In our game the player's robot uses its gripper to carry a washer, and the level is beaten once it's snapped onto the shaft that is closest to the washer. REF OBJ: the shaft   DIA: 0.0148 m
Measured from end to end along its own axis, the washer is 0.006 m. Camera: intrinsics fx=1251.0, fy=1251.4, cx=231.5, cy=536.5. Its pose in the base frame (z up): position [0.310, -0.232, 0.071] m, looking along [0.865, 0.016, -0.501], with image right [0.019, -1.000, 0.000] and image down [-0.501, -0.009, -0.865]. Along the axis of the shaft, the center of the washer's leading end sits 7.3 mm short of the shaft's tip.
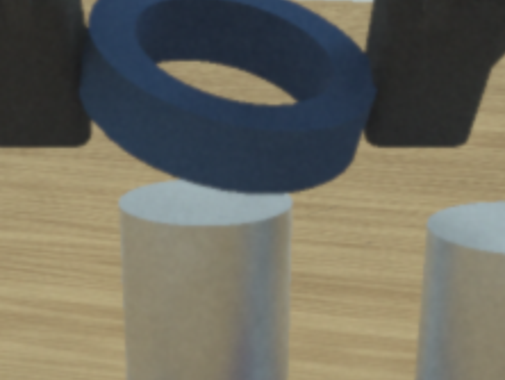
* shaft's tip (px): (205, 200)
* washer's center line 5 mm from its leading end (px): (233, 56)
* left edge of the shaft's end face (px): (118, 201)
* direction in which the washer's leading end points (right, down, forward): [-0.22, 0.65, 0.72]
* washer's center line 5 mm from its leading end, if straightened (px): (219, 48)
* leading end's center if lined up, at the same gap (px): (204, 111)
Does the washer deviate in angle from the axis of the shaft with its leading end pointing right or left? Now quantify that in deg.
12 degrees left
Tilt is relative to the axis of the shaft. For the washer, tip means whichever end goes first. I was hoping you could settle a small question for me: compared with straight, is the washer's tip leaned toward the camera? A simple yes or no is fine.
No
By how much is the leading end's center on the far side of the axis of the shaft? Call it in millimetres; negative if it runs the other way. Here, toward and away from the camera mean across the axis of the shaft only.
-0.6
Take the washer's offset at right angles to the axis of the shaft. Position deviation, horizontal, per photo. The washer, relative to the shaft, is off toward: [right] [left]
Right
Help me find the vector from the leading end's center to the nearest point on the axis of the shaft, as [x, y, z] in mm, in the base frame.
[0.6, 1.3, 0.0]
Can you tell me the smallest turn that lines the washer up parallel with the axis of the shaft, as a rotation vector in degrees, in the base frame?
[-13, 17, 0]
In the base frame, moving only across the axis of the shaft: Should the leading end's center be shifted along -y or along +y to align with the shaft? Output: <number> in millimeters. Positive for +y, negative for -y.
1.3
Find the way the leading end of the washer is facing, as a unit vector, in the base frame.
[0.29, 0.23, -0.93]
